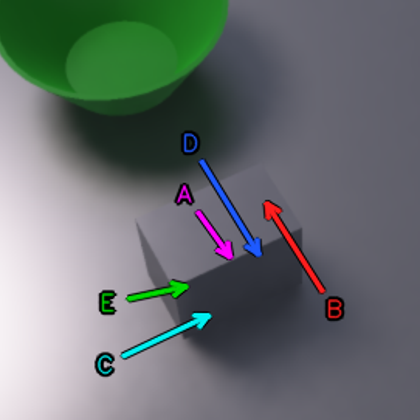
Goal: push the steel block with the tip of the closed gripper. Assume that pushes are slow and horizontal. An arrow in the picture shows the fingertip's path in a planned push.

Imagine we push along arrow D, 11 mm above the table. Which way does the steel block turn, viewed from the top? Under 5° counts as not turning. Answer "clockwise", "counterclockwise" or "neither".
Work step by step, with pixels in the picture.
The push goes from [201, 161] to [258, 253].
In the picture, it goes mostly down.
The center of mass is at [221, 252]. Projected to the push's height, it's at [223, 268].
The push's line passes right of the center of mass.
Pushing down, right of the center of mass, turns it clockwise.
Answer: clockwise
